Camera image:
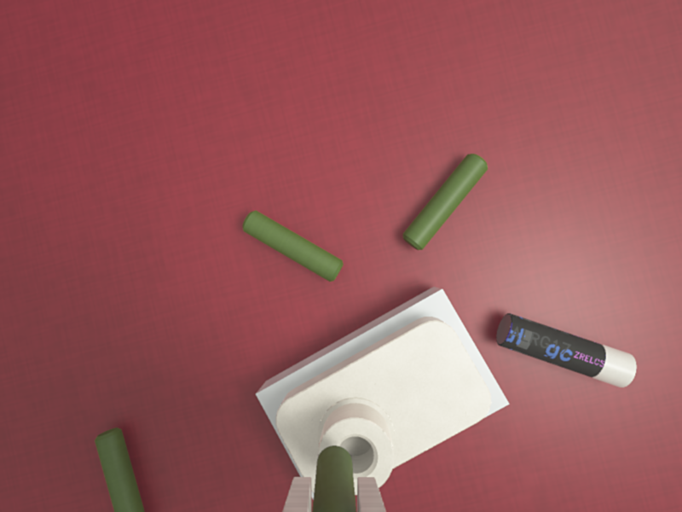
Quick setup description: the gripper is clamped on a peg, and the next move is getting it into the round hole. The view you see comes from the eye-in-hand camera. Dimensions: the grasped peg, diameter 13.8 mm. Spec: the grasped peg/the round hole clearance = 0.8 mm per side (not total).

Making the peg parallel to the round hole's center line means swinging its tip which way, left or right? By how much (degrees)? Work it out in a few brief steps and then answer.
Tip at (334, 461)
30 mm back along its center line: (334, 504)
If it were straight, that would be at (329, 504)
The difference has a component of 5.4 px right
At about 3.11 px/mm, that's 5.4 / 3.11 = 1.7 mm
Its rear end leans asin(1.7 / 30) = 3° that way, so its tip points left
Answer: 3° right
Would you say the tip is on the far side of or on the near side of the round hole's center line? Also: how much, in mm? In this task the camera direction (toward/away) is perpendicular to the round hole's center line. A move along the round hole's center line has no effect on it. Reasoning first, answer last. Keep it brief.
Tip at (334, 461), round hole at (355, 456)
Gap along the axis ≈ 9.8 mm
Pushed straight in, it lands at (335, 450)
Its miss has a component of 3.9 px to the near side
Scale that way ≈ 2.44 px/mm
Offset = 3.9 / 2.44 = 1.6 mm
Answer: 1.6 mm to the near side
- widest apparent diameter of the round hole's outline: 38 px
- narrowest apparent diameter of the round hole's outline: 36 px
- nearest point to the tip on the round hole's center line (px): (355, 467)
